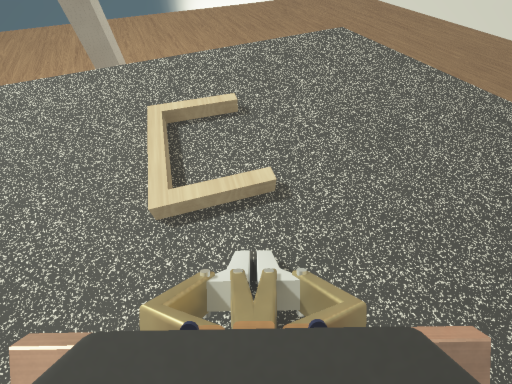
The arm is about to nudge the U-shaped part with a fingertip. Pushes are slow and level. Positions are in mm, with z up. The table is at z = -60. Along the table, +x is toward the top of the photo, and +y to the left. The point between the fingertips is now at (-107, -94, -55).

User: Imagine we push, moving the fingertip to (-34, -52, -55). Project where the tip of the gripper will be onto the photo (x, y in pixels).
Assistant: (204, 175)

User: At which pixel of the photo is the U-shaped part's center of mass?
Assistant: (187, 146)

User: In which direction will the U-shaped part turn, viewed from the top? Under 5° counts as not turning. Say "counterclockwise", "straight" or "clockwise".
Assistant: straight
